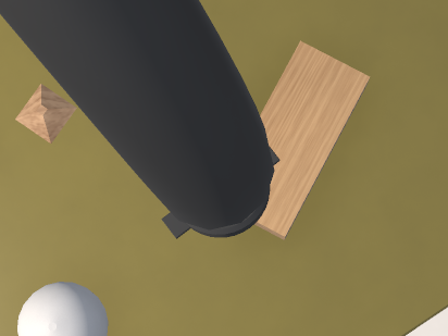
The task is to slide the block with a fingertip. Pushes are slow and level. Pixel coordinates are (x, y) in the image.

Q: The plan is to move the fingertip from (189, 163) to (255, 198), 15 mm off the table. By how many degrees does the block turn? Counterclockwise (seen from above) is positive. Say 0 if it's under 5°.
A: 19

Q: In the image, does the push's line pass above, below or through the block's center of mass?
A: Below it

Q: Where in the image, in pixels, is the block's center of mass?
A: (292, 141)

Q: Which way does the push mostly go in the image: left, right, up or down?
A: right
